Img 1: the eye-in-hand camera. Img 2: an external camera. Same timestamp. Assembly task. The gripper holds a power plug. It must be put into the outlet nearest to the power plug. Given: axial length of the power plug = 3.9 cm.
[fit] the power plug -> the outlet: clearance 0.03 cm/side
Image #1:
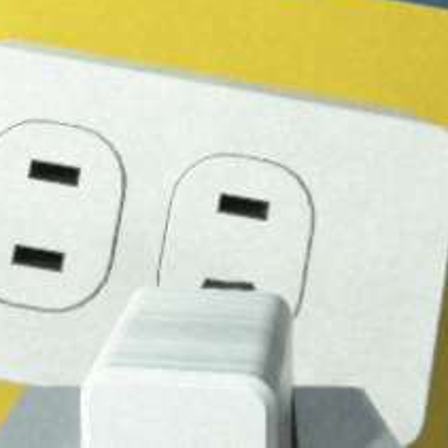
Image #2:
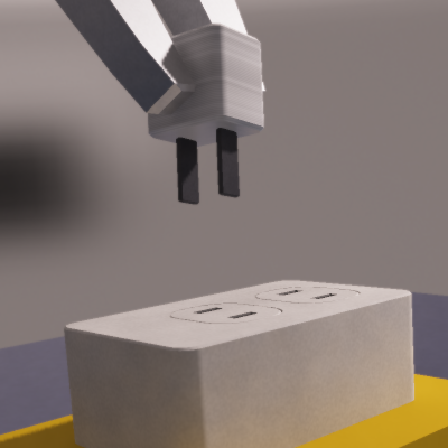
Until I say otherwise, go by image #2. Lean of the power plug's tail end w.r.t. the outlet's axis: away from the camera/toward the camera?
Away
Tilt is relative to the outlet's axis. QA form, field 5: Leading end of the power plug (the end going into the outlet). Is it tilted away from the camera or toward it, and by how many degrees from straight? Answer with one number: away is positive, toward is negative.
-13°
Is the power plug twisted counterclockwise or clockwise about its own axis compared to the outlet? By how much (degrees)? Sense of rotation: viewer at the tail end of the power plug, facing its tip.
10 degrees counterclockwise
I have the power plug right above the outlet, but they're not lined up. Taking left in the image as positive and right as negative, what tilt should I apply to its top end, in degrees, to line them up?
2°
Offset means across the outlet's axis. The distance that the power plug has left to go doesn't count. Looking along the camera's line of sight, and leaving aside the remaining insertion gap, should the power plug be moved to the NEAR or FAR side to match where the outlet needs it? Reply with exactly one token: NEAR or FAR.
NEAR
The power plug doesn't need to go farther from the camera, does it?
No, it doesn't.
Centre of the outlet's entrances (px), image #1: (236, 249)
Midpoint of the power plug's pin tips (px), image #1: (229, 335)
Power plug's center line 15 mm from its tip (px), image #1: (213, 389)
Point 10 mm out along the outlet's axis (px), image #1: (241, 264)
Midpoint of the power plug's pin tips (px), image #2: (208, 199)
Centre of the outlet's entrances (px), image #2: (224, 312)
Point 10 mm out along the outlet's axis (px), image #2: (222, 272)
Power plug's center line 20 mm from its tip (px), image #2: (205, 118)
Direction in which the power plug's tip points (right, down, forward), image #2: [0.04, 1.00, -0.05]
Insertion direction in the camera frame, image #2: [0.06, 0.98, 0.17]
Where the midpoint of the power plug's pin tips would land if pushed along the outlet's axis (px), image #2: (216, 309)
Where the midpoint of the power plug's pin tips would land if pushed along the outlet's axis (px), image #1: (218, 282)
